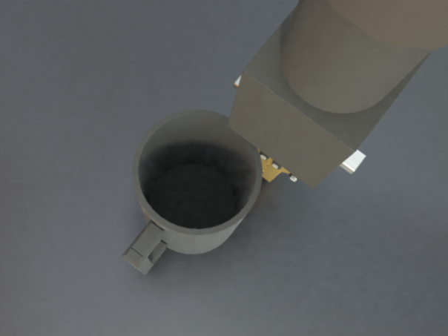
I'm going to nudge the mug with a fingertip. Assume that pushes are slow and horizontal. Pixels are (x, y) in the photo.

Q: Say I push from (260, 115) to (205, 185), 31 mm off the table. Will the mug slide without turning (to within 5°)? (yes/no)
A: yes
